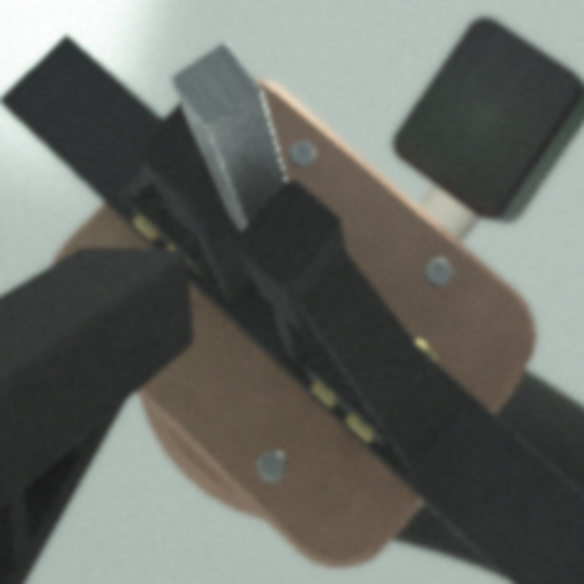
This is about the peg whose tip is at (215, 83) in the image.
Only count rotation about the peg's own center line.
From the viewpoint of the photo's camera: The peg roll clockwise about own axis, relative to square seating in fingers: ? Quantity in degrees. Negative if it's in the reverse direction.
13
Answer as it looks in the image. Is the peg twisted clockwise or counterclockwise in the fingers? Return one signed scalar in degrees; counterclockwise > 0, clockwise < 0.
-13
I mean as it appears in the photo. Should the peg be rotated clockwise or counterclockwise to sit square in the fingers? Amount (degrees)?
Counterclockwise, 13 deg
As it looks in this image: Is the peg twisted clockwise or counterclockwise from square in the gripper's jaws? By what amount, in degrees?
Clockwise, 13 deg
